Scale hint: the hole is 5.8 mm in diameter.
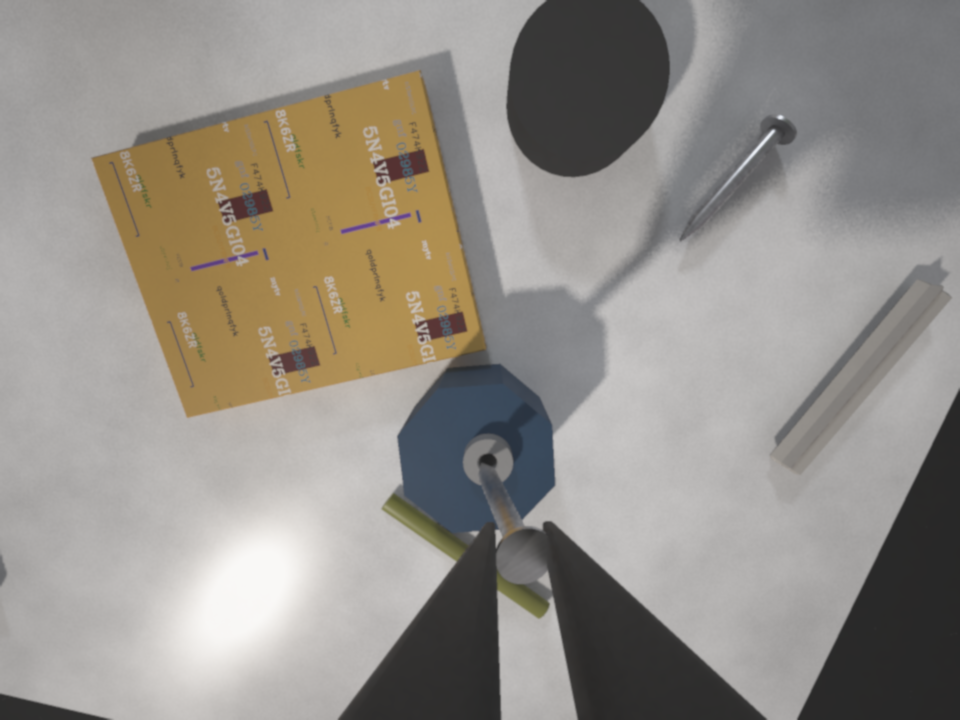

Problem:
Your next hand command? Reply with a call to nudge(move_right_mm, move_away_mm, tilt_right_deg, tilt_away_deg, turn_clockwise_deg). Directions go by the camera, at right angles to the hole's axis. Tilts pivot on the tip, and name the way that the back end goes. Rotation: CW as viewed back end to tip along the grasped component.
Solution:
nudge(1.7, 0.3, -11, 1, 0)
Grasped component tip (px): (482,464)
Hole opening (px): (488,463)
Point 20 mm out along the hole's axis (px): (488,494)
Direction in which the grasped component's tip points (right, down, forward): [-0.18, -0.16, 0.97]
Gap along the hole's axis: 1.5 mm
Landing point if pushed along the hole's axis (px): (482,461)
